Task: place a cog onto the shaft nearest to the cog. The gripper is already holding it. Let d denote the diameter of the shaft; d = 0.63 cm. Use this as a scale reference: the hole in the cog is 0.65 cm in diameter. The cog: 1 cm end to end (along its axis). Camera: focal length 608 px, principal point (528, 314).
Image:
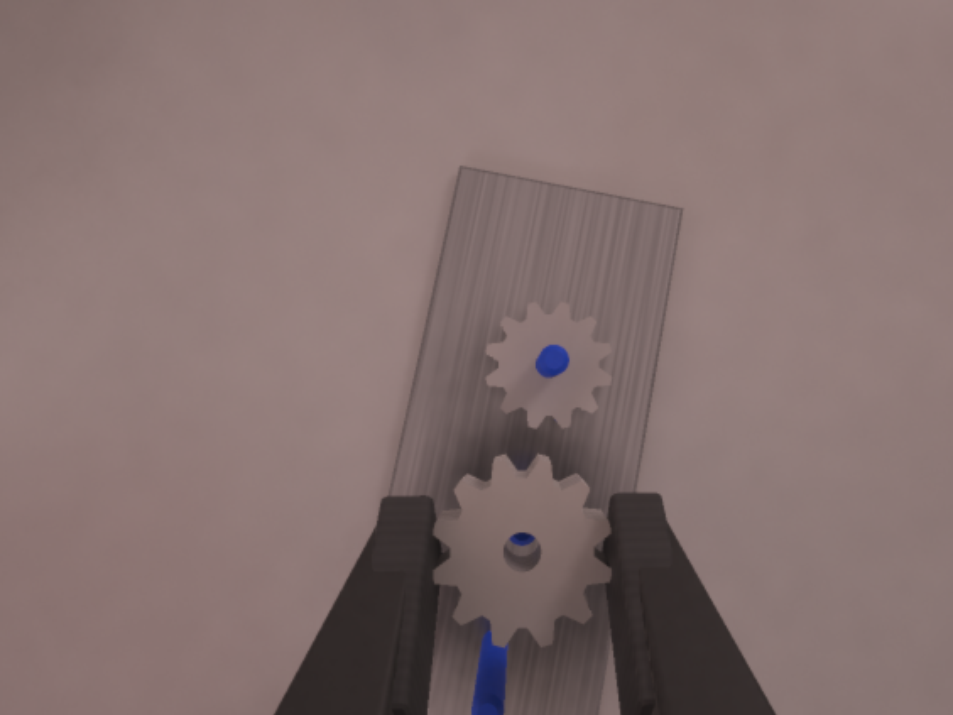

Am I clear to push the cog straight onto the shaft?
Yes. It's lined up and straight, so guide it straight on.
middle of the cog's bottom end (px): (522, 538)
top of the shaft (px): (522, 530)
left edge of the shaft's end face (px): (512, 530)
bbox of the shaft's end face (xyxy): [512, 520, 531, 540]
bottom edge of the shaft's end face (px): (522, 540)
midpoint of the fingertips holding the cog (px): (522, 526)
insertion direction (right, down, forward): [-0.01, 0.12, 0.99]
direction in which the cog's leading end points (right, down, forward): [-0.01, 0.12, 0.99]

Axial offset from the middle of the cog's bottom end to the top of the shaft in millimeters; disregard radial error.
Unclear from nearly end-on: roughly 4 to 18 mm. A side view would help.
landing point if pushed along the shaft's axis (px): (521, 530)
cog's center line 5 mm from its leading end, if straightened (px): (522, 544)
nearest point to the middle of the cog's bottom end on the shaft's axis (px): (522, 538)
